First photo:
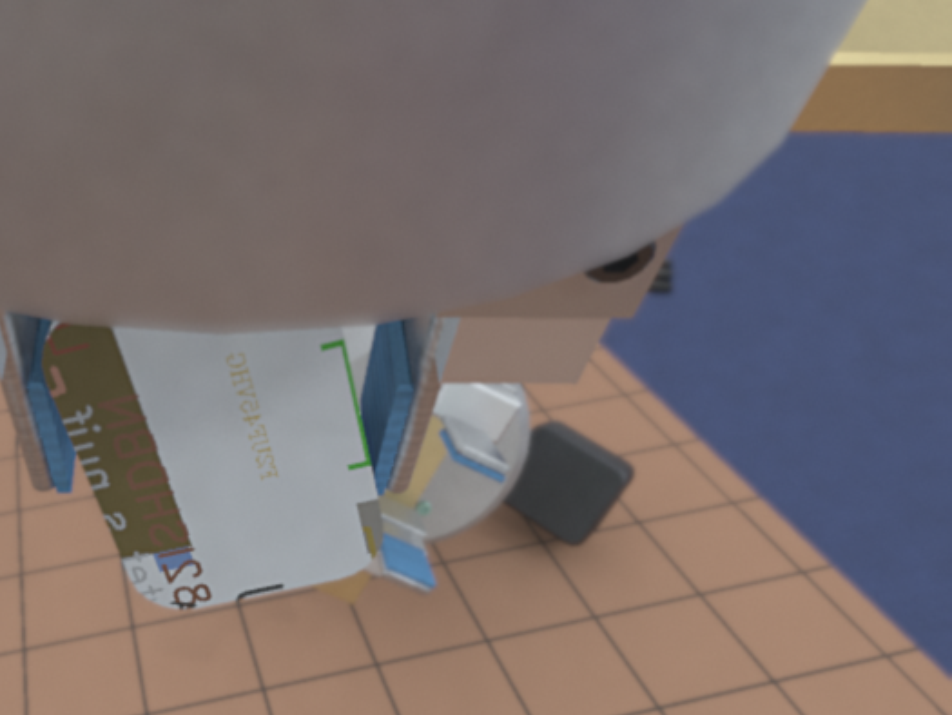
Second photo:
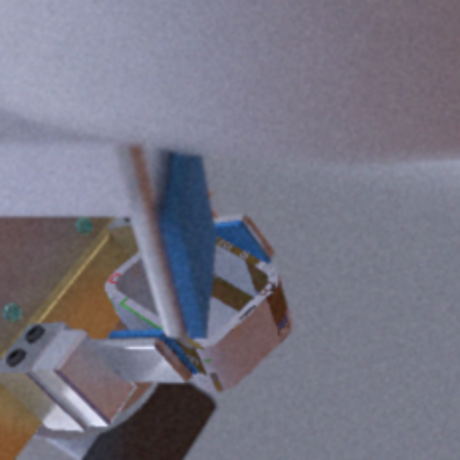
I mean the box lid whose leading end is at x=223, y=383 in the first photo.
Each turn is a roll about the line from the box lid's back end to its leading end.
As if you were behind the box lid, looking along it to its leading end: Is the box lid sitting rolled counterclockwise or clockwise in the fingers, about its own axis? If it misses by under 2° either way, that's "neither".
counterclockwise
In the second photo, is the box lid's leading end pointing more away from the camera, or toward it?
toward
